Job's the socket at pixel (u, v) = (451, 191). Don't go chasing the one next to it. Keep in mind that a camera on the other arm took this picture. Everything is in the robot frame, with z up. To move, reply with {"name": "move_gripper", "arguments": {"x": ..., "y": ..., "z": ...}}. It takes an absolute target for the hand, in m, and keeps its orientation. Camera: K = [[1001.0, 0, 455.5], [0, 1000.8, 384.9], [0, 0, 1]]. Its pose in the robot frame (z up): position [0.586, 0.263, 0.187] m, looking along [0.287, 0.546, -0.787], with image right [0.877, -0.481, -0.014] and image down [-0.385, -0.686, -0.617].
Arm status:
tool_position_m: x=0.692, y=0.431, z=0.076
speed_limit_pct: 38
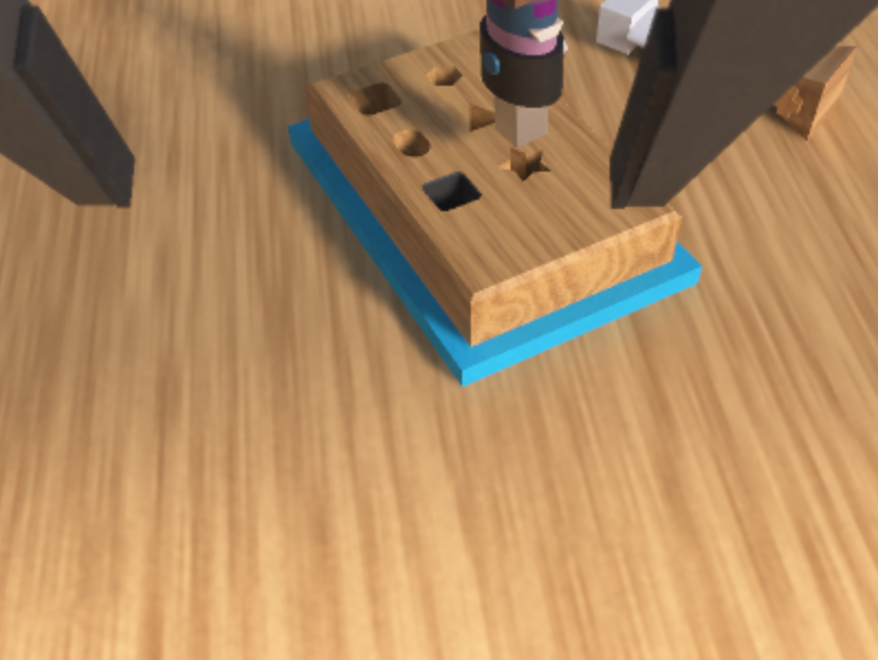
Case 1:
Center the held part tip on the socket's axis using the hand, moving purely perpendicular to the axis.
{"name": "move_gripper", "arguments": {"x": 0.673, "y": 0.433, "z": 0.076}}
